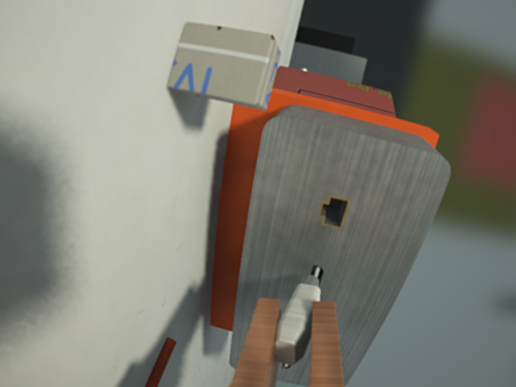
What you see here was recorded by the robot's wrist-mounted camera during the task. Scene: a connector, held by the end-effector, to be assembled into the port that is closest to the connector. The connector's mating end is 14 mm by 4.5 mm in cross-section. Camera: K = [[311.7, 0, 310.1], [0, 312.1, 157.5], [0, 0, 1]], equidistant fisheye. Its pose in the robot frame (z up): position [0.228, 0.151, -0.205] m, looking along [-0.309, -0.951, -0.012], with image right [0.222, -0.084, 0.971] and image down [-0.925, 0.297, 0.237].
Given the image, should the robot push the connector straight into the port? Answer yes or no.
No. Tilt the connector's back end 9° to the right and 5° further from the camera, pivoting on its tip. Turn it 12° clockwise, as seen from its back end. Move the connector 1.2 mm nearer to the camera. Then guide it straight in.

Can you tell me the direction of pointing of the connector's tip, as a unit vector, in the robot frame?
[-0.05, -0.98, 0.17]

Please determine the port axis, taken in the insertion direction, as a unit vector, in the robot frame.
[0.00, -1.00, 0.00]

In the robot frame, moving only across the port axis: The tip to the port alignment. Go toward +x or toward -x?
+x

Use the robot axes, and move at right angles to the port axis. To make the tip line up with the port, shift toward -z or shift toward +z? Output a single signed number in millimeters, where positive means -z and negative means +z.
-0.2

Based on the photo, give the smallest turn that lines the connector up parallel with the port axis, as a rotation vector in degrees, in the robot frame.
[10, 0, 3]

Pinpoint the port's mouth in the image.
[315, 278]

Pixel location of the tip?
[313, 288]

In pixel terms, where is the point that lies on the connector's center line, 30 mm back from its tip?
[293, 334]

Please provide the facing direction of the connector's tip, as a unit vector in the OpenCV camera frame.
[0.24, -0.20, 0.95]

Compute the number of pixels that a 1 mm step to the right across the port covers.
2.3

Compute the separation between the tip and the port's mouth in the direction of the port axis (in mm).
5.3 mm

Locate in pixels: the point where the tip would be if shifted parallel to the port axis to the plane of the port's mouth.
[314, 280]

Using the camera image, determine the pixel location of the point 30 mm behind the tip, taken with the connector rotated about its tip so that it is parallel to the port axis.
[306, 341]

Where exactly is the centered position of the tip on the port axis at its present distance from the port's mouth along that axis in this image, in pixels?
[314, 286]
